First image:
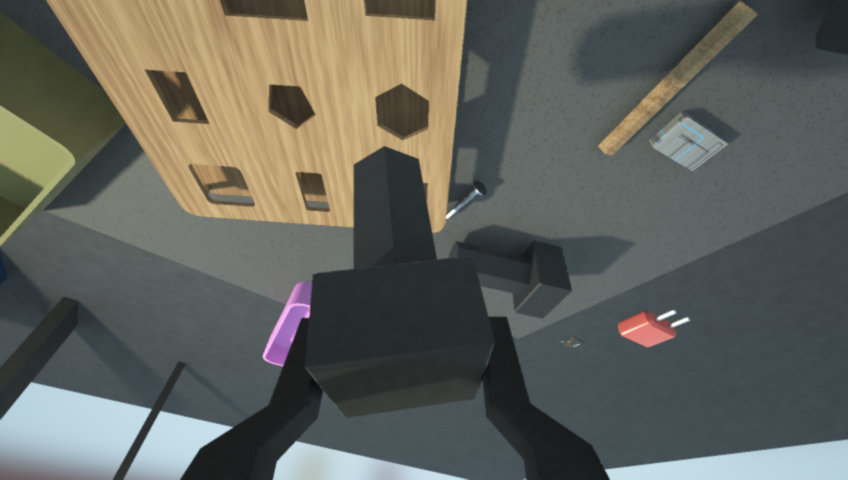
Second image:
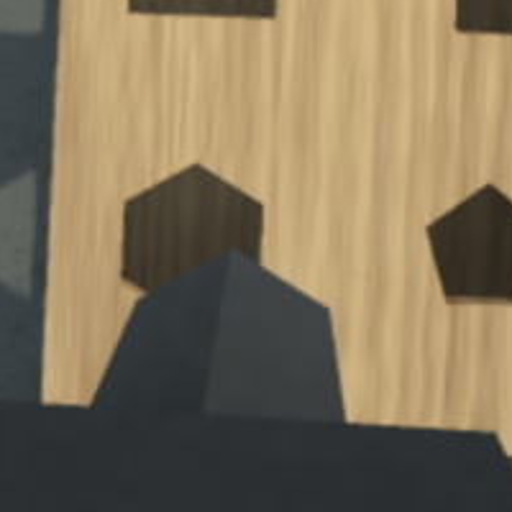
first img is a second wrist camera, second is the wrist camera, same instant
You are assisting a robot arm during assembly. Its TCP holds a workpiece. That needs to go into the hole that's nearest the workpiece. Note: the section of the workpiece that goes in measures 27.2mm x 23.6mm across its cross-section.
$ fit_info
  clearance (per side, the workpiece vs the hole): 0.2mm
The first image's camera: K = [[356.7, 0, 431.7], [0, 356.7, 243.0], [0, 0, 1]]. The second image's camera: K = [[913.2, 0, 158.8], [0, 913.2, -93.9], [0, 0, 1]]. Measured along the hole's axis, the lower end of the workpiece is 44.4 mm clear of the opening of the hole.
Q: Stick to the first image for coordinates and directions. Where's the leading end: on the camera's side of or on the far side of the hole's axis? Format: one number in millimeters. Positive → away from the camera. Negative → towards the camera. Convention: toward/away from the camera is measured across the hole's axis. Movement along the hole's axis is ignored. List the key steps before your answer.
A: The first image: leading end at x=388, y=176, hole at x=402, y=113
The second image: leading end at x=232, y=361, hole at x=192, y=244
Let g be the gap along the axis, d the offset away from the first image's camera, and s the offset to the right in the first image
s ≈ 0.2 mm
In the first image it looks 22.8 mm out along the axis: 0.49 g + 0.87 d = 22.8
In the second image it looks 14.2 mm out along the axis: 0.35 g - 0.79 d - 0.5 s = 14.2
Solving: g = 44.0 mm, d = 1.4 mm
Answer: 1.4
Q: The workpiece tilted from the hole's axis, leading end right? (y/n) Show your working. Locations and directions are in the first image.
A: Leading end at x=388, y=176
50 mm back along its center line: x=398, y=290
If it were straight, that would be at x=362, y=285
The difference has a component of 36.4 px right
At about 3.53 px/mm, that's 36.4 / 3.53 = 10.3 mm
Its back end leans asin(10.3 / 50) = 12° that way, so its leading end points left
Answer: No
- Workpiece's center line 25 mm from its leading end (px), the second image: x=218, y=472
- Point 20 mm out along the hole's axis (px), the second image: x=206, y=291
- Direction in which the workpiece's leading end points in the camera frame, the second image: [0.13, 0.07, 0.99]
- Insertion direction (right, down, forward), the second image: [-0.07, 0.02, 1.00]
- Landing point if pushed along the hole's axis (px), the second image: x=193, y=236
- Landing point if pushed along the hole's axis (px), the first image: x=402, y=116
